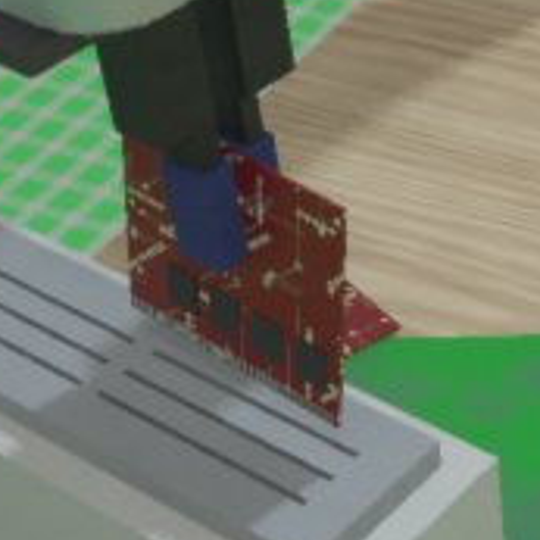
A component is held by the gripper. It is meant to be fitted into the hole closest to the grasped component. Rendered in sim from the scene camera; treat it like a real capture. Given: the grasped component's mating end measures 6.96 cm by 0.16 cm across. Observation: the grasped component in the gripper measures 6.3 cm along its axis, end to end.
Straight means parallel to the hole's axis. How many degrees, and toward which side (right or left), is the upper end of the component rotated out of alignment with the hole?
7° to the right

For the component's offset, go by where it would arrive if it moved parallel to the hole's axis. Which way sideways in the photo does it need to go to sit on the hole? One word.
right
